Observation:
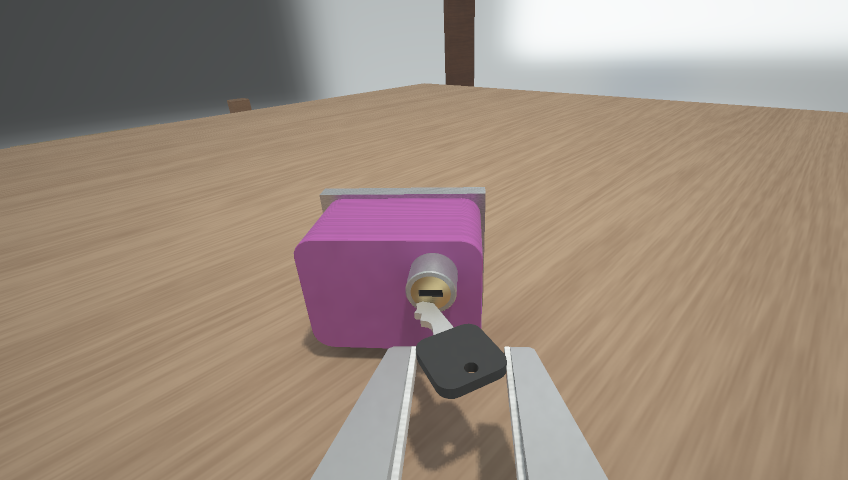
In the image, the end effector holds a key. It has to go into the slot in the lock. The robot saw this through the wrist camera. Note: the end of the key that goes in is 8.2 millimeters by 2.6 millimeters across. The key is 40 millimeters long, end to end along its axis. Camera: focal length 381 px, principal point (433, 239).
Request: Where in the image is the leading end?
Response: (419, 305)
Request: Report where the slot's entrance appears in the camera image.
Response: (430, 293)
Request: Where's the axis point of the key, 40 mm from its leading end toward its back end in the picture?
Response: (478, 382)
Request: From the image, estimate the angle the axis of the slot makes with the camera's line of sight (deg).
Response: 37°
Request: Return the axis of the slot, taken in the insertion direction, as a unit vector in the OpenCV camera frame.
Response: [0.09, -0.48, 0.88]
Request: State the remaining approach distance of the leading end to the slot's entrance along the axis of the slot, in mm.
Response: 1.2 mm
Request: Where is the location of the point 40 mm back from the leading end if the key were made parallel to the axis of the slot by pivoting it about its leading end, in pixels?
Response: (402, 400)
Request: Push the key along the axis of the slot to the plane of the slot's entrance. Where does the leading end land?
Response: (420, 303)
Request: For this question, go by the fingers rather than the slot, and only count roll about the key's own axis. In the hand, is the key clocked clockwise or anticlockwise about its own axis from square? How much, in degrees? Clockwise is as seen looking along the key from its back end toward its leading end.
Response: 0°
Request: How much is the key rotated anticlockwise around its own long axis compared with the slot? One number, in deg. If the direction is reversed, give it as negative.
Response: 2
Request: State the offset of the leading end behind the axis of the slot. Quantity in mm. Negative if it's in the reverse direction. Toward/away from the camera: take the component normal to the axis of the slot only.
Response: 5.3
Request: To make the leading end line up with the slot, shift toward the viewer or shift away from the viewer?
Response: toward
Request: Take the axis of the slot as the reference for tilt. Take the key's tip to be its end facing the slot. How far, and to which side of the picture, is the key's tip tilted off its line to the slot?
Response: 29° to the left
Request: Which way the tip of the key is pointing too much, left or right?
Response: It points too much to the left.
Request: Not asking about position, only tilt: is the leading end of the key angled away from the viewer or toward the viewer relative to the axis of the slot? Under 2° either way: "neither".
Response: away
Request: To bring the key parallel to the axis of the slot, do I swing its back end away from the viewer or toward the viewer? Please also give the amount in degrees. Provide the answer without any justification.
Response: away, 9°
